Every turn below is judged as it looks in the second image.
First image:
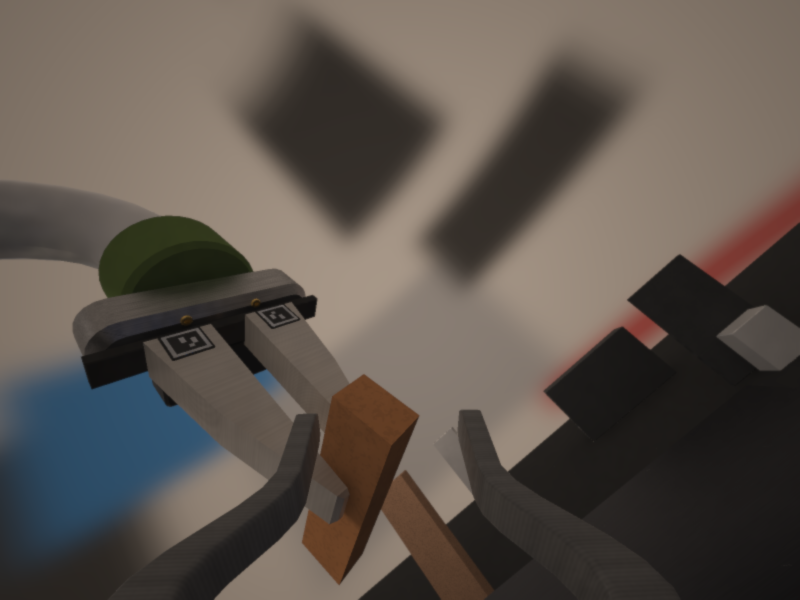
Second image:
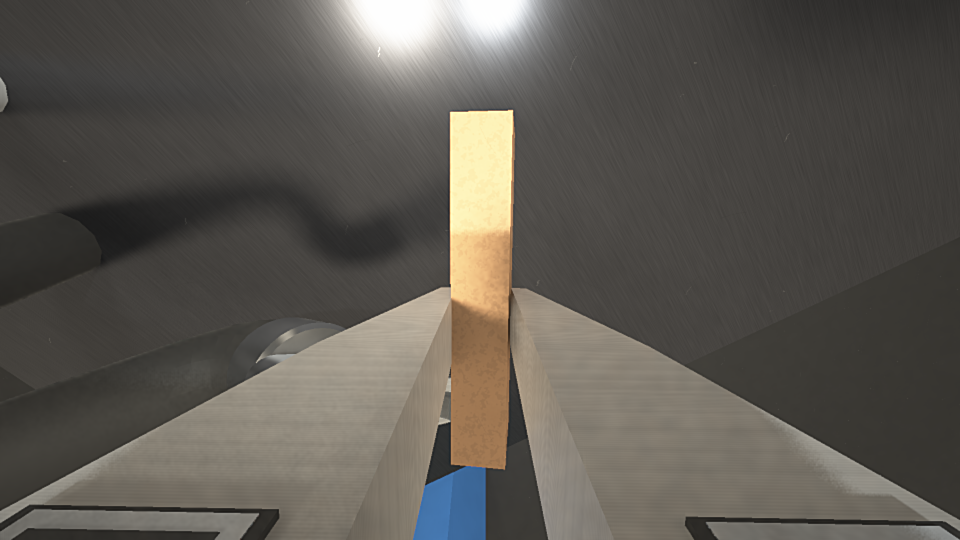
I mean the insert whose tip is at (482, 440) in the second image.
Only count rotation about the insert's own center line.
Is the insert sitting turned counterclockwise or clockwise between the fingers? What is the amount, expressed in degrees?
clockwise, 6°

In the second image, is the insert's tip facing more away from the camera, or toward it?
away

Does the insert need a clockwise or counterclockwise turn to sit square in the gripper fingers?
counterclockwise
